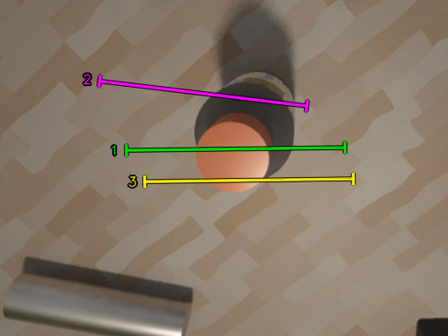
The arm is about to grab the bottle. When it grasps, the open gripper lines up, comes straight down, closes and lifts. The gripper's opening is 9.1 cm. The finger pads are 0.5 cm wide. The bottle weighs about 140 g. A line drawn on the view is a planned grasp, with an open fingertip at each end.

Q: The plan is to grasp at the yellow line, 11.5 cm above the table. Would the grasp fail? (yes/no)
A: yes
